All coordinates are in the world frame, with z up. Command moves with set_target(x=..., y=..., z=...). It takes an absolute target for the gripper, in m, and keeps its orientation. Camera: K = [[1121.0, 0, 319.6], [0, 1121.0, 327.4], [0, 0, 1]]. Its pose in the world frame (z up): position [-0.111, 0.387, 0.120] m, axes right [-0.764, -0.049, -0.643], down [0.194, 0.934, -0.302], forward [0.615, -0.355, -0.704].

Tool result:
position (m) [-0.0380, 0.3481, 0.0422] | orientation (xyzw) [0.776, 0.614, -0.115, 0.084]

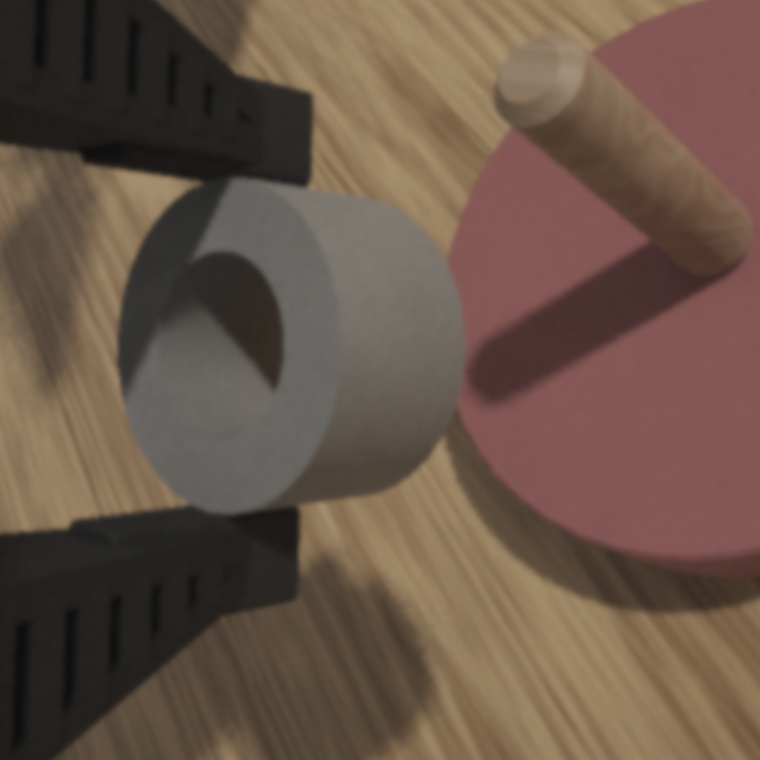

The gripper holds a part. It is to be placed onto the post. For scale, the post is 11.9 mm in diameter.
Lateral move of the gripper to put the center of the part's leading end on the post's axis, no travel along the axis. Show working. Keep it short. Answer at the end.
Now at [-0.0380, 0.3481, 0.0422]
Move by [-0.0166, -0.0329, 0.0000]
x: -0.0380 - 0.0166 = -0.0546
y: 0.3481 - 0.0329 = 0.3152
z: 0.0422 + 0.0000 = 0.0422
Answer: set_target(x=-0.0546, y=0.3152, z=0.0422)
